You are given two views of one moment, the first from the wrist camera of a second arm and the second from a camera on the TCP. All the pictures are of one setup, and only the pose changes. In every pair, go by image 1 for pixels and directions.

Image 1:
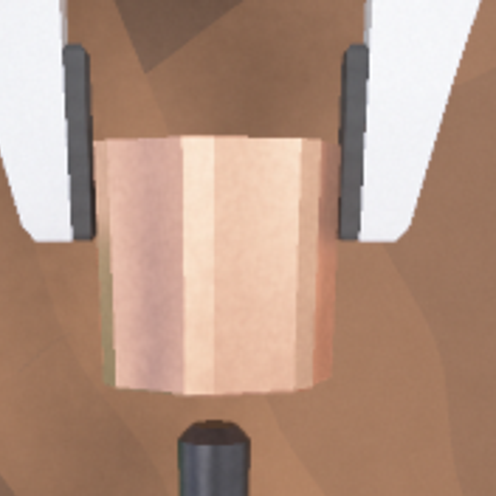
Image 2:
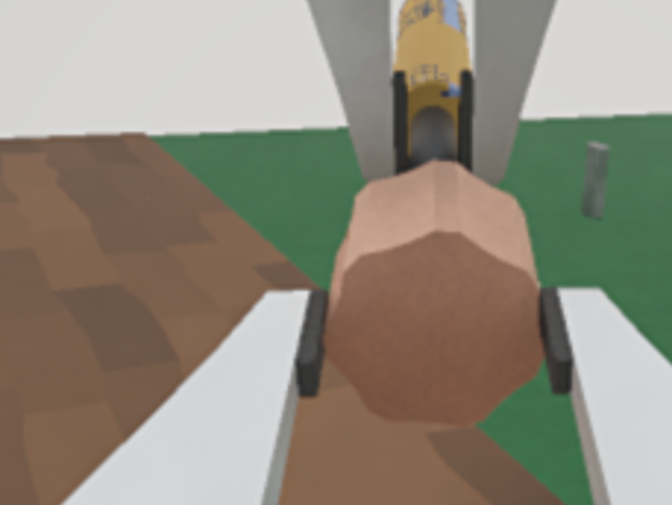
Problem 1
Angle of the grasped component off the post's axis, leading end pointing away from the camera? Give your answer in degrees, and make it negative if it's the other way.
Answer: 0.0
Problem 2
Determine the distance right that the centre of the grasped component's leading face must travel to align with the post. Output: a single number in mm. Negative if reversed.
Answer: 0.0
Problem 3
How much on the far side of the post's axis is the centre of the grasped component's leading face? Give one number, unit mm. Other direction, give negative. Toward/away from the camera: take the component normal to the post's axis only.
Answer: 0.0
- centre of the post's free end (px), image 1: [214, 424]
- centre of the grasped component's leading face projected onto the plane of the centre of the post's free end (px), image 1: [214, 424]

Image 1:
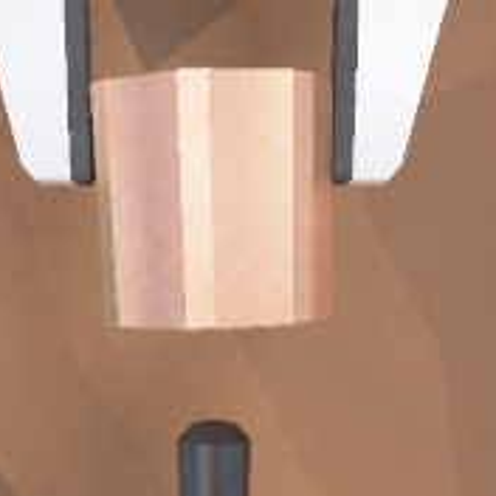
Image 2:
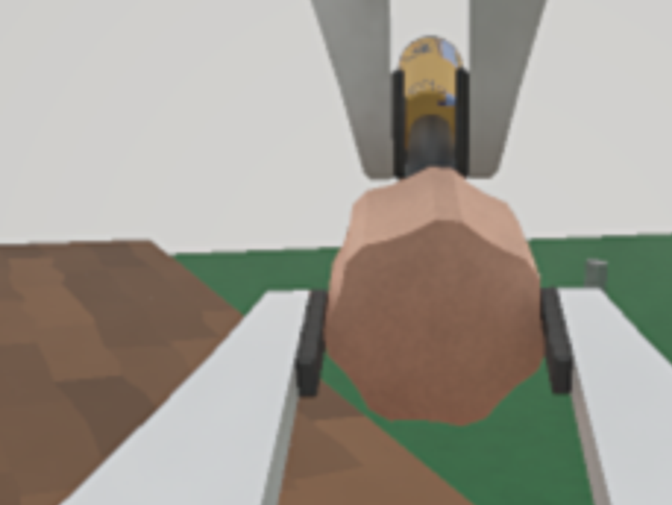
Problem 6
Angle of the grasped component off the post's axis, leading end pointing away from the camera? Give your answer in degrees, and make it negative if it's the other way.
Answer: -1.2
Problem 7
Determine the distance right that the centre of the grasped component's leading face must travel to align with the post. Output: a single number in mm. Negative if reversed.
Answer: -0.1
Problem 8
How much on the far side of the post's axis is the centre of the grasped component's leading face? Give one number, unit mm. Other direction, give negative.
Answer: 4.4
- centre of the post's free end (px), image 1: [214, 424]
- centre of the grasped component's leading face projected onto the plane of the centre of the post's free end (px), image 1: [215, 417]

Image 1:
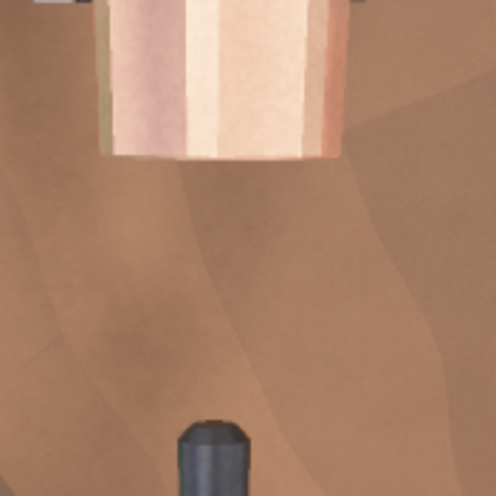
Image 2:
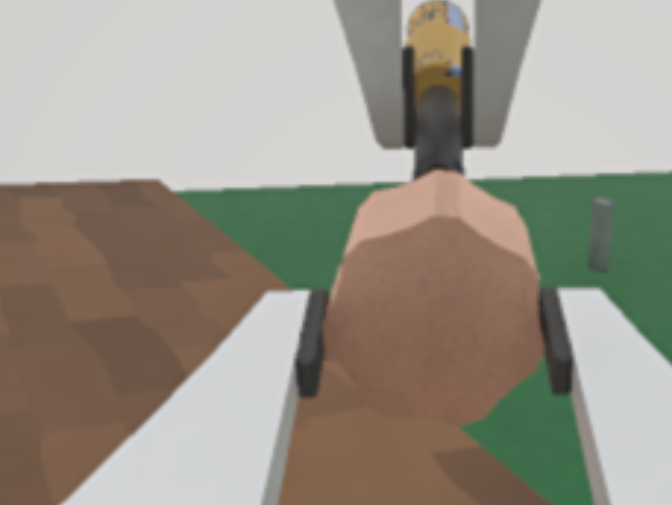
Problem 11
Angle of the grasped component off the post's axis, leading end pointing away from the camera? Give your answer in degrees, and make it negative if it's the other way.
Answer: 4.3
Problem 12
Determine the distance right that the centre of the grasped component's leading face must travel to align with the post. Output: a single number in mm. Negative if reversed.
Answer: -0.3
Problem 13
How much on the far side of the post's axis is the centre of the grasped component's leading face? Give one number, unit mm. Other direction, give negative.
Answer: 3.3
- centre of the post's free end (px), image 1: [214, 424]
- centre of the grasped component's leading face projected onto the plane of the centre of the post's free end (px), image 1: [216, 418]
